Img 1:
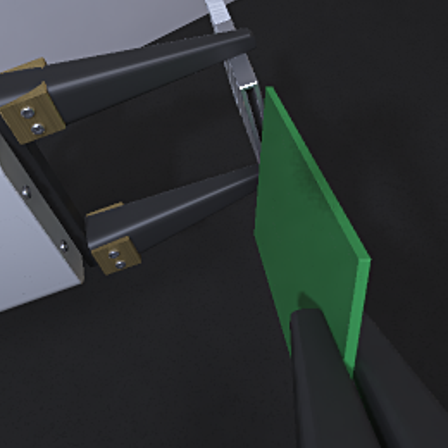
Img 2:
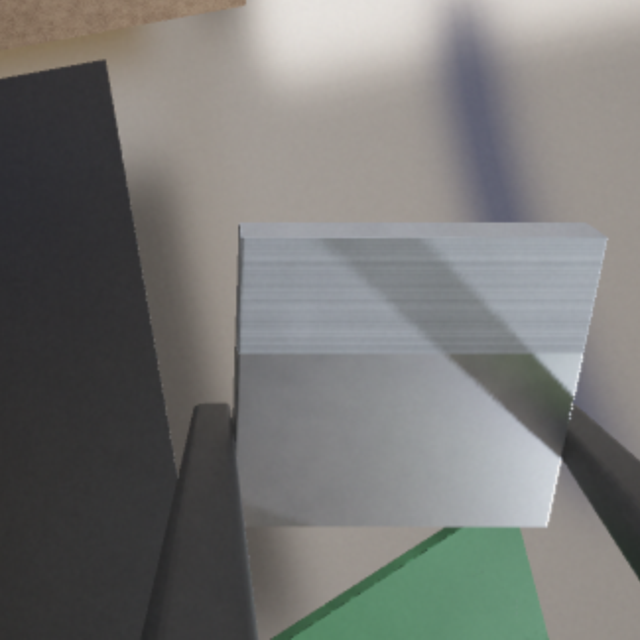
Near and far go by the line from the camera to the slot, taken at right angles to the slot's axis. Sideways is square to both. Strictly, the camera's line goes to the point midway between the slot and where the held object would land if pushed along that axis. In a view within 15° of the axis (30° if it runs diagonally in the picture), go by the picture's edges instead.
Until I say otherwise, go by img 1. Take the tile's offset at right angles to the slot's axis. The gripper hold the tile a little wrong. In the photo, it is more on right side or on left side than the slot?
Left side
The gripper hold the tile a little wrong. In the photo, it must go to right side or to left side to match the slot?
Right side
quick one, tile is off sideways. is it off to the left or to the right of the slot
to the left
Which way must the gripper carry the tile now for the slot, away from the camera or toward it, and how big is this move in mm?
Away from the camera, 2 mm.
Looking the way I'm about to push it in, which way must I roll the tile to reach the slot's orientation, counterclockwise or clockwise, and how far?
Counterclockwise, 20°.
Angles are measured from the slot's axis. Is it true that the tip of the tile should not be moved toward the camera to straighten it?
No
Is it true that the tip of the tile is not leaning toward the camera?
Yes
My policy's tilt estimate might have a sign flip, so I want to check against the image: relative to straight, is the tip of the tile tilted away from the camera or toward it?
The tip is tilted away from the camera.
